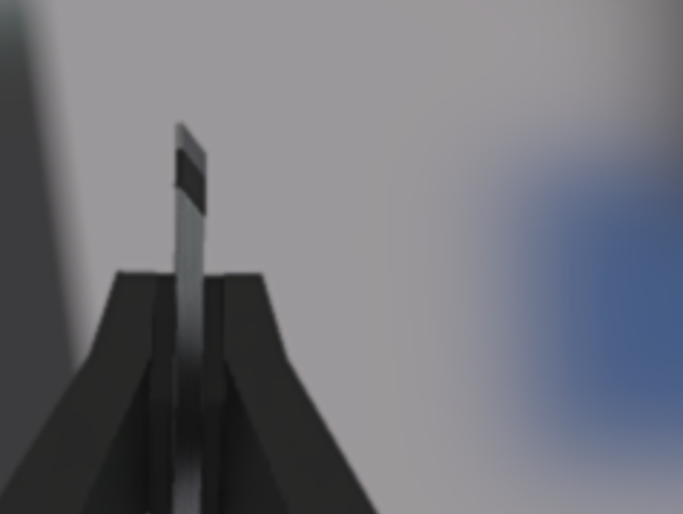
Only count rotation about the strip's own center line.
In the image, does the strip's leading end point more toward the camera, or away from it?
away

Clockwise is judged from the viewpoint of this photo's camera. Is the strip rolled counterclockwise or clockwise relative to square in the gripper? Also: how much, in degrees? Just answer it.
counterclockwise, 24°
